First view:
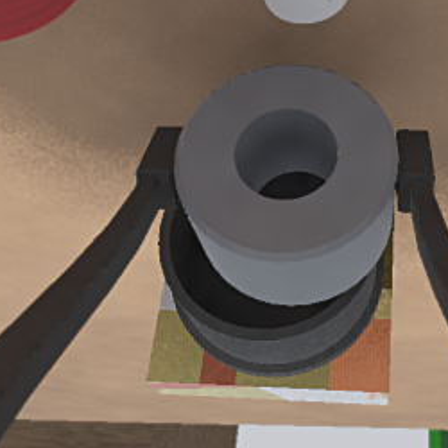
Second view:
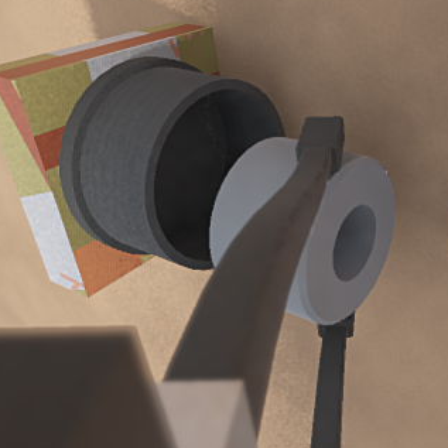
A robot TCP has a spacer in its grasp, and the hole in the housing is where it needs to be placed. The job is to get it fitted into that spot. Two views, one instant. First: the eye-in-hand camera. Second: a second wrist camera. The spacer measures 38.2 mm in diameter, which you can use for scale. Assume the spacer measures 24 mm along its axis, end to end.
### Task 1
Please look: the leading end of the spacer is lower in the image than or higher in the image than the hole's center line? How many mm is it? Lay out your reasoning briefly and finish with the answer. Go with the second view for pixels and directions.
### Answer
Leading end at (269, 216), hole at (225, 177)
Gap along the axis ≈ 13.3 mm
Pushed straight in, it lands at (227, 203)
Its miss has a component of 24.7 px down in the image
Scale that way ≈ 4.07 px/mm
Offset = 24.7 / 4.07 = 6.1 mm
Answer: 6.1 mm lower
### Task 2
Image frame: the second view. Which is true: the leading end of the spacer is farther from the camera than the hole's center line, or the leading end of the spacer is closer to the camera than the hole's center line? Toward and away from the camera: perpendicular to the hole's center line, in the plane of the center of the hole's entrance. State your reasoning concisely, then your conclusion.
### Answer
The second view: leading end at (269, 216), hole at (225, 177)
The first view: leading end at (296, 210), hole at (268, 230)
Let g be the gap along the axis, d the offset away from the second view's camera, and s the offset downward in the second view
s ≈ 6.1 mm
In the second view it looks 12.1 mm out along the axis: 0.75 g + 0.67 d - 0.02 s = 12.1
In the first view it looks 6.2 mm across the axis (right is positive): 0.83 d + 0.56 s = 6.2
Solving: g = 13.3 mm, d = 3.4 mm
Answer: farther
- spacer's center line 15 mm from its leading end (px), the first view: (290, 177)
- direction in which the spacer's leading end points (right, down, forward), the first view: [-0.01, 0.48, 0.88]
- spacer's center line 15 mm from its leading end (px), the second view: (320, 232)
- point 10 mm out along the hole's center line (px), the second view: (257, 186)
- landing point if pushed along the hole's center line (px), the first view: (300, 235)
